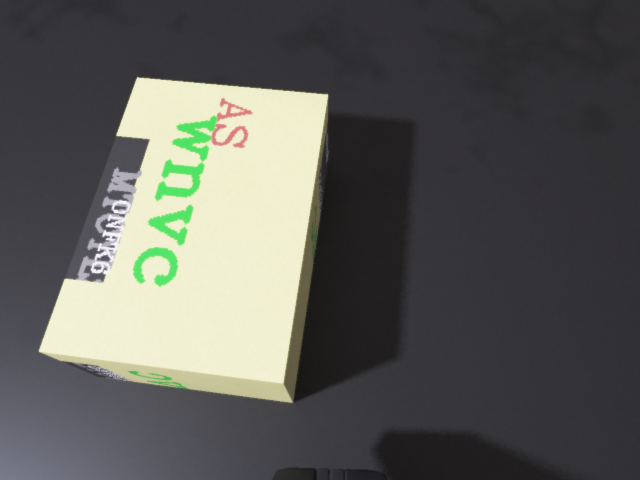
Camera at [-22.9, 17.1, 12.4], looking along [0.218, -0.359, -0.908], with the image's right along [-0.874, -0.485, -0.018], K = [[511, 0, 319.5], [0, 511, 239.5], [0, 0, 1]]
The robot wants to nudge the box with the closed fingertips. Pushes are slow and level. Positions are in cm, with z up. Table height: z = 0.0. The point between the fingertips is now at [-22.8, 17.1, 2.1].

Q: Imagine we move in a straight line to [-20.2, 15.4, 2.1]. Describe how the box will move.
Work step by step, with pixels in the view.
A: The push goes from [330, 475] to [254, 327].
In the view, it goes mostly up.
The center of mass is at [213, 235]. Projected to the push's height, it's at [205, 221].
The push's line passes through the center of mass.
Pushing up, through the center of mass, slides it with almost no turn.
Answer: It slides along with almost no turn.

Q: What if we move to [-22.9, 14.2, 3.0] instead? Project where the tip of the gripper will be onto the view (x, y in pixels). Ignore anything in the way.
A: [405, 325]

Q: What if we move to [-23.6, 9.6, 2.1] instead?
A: [512, 181]

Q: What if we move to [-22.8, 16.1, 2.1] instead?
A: [356, 422]
